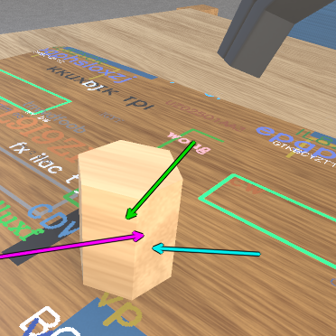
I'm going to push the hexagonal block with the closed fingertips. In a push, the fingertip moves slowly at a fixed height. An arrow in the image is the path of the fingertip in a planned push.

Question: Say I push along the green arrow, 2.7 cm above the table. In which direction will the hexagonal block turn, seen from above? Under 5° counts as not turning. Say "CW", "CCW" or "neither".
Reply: CW
